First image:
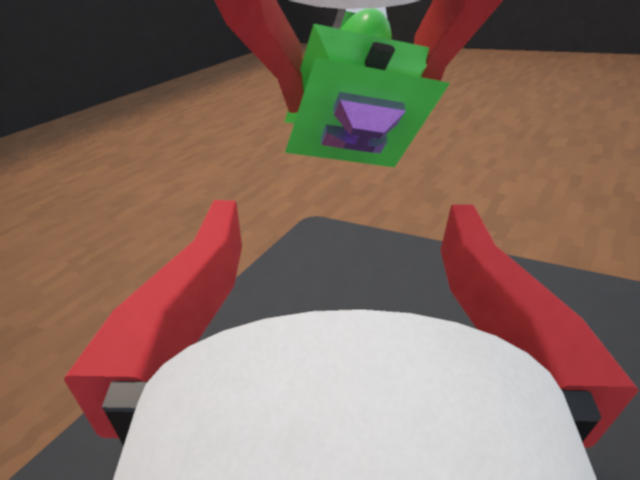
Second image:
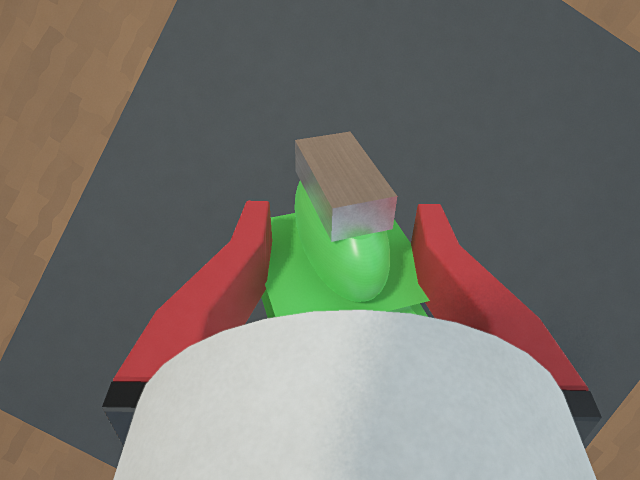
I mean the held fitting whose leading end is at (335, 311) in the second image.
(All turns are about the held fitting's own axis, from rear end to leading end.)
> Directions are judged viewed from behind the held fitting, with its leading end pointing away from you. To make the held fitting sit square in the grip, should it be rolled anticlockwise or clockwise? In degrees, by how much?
18.8° clockwise

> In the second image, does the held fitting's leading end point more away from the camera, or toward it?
away
